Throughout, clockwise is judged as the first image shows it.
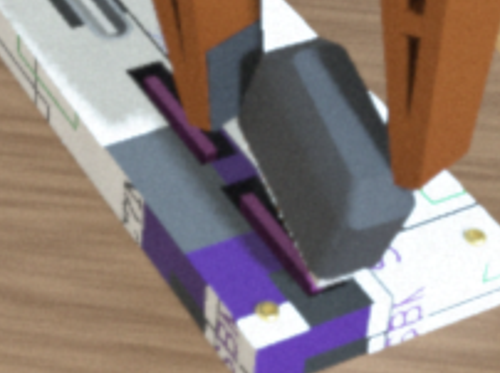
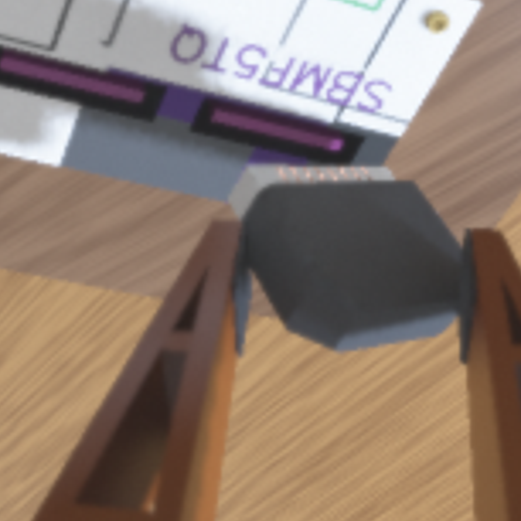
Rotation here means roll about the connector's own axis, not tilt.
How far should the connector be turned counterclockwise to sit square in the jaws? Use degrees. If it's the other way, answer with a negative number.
31

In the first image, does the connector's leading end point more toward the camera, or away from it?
Away
